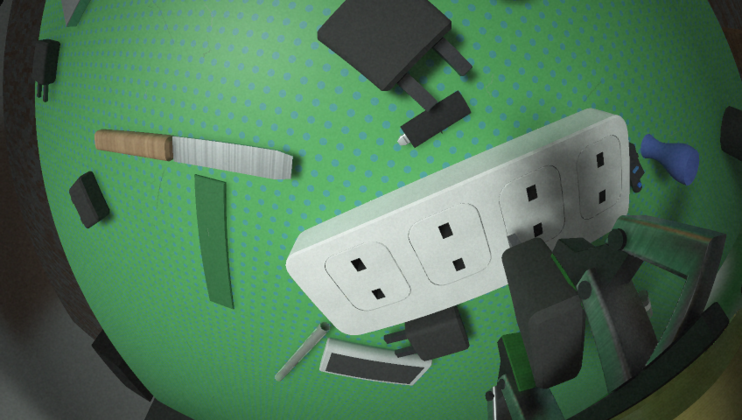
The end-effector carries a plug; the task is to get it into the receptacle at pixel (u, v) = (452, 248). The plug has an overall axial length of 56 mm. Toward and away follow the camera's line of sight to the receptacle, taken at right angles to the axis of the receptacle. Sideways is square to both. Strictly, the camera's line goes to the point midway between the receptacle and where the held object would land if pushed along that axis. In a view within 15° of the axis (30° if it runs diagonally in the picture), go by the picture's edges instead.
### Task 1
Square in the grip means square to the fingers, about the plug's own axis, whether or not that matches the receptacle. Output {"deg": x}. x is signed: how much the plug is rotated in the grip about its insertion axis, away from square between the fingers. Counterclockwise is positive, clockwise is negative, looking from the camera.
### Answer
{"deg": 30}
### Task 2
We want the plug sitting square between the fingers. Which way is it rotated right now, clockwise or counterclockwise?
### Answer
Right now it's rotated counterclockwise, by 30°.
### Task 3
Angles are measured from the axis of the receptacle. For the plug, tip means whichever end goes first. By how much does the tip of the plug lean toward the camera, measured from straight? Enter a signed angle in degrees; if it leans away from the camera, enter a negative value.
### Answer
-10°
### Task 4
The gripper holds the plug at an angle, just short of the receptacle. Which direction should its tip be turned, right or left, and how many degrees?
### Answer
Left, 4 degrees
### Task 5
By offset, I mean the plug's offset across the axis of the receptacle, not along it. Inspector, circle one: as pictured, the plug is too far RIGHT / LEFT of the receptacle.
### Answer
Right
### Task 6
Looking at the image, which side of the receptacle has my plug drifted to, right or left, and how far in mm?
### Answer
Right, 24.4 mm
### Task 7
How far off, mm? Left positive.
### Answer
-24.4 mm
